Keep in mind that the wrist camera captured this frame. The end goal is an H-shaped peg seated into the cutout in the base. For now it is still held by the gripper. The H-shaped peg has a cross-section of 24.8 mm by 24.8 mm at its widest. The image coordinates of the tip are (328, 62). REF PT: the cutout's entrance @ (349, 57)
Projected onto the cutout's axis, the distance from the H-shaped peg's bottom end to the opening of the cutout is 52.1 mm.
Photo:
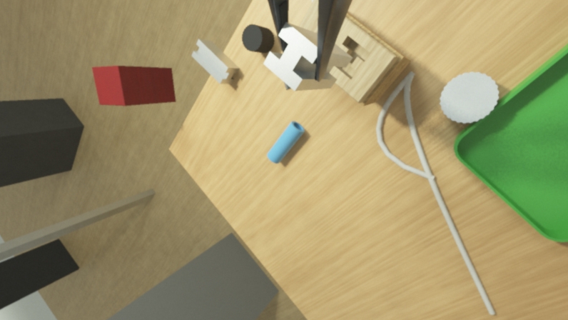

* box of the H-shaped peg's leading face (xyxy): [308, 36, 350, 88]
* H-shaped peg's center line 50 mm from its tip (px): (297, 58)
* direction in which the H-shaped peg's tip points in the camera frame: [0.48, -0.28, 0.83]
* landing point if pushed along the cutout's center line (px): (349, 65)

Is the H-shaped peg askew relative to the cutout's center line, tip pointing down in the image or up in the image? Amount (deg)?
0 degrees
